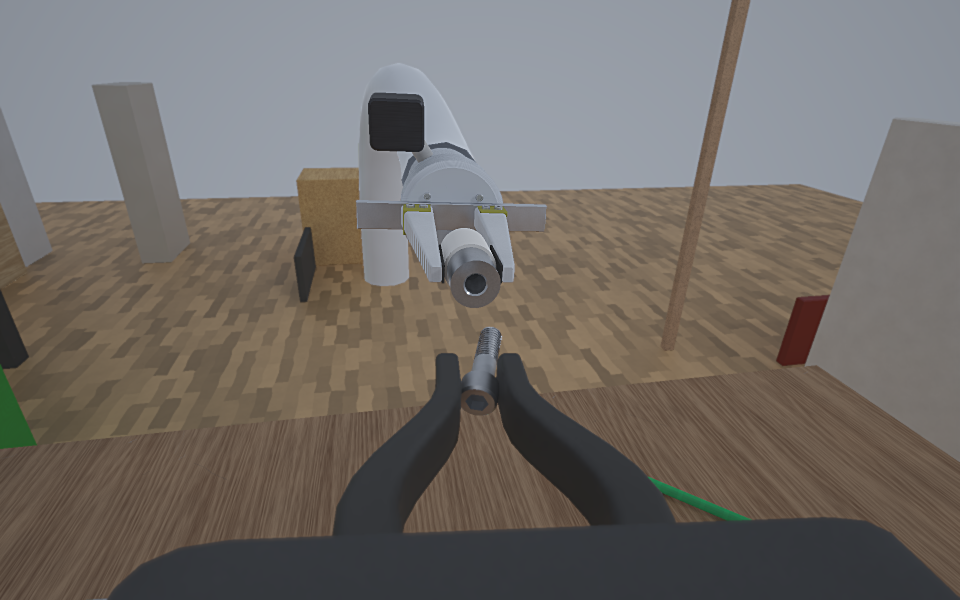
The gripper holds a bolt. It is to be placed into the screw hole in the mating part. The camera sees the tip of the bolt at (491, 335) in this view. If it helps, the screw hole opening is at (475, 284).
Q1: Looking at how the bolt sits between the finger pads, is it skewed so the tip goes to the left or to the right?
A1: Right
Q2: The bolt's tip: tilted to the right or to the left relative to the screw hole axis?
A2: Right
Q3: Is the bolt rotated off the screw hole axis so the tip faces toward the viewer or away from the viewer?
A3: Toward
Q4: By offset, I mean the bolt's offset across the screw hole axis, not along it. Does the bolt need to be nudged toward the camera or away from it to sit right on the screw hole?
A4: Toward it
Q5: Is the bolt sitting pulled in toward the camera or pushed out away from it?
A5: Pushed out away from the camera, 4.4 mm.
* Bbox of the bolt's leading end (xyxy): [480, 326, 501, 343]
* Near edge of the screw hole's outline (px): (472, 275)
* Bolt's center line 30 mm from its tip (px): (479, 392)
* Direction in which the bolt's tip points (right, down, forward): [0.14, -0.53, 0.83]
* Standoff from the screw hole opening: 39.7 mm
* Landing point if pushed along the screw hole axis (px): (476, 294)
